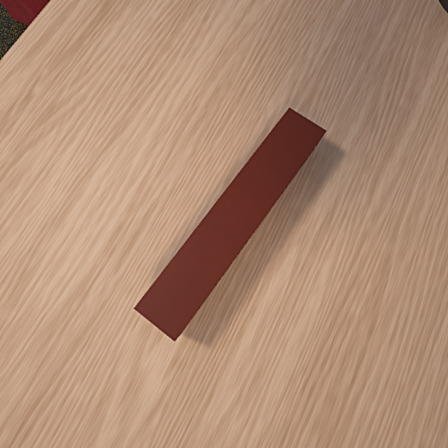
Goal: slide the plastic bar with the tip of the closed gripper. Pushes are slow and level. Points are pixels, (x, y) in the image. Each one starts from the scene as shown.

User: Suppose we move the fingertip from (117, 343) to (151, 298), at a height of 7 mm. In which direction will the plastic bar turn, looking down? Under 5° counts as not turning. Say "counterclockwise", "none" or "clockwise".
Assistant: none

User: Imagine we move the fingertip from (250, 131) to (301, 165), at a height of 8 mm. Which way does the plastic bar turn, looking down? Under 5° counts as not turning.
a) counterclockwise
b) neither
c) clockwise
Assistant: c

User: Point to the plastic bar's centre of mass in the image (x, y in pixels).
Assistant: (236, 217)

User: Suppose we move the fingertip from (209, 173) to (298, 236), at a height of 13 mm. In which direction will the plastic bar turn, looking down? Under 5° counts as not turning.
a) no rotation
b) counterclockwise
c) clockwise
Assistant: c

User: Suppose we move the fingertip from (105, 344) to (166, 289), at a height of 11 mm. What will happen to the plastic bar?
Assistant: It slides along with almost no turn.

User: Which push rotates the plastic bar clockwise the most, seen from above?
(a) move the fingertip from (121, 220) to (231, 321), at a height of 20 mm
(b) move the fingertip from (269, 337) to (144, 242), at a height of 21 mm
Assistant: (b)

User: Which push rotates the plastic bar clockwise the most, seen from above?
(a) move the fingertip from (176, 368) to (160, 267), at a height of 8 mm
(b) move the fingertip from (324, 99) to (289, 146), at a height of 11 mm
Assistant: (a)
